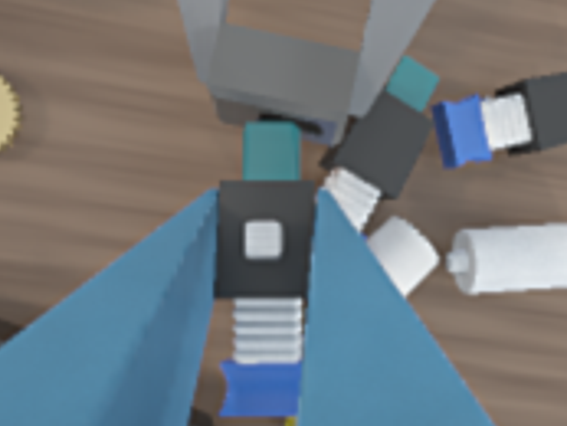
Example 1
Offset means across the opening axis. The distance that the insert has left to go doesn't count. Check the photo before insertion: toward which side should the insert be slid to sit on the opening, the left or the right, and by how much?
The right, 4.1 mm

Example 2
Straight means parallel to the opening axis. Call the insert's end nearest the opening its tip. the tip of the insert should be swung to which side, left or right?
right

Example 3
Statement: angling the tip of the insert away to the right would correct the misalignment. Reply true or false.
true

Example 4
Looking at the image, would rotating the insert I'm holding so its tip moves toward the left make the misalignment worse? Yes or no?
Yes
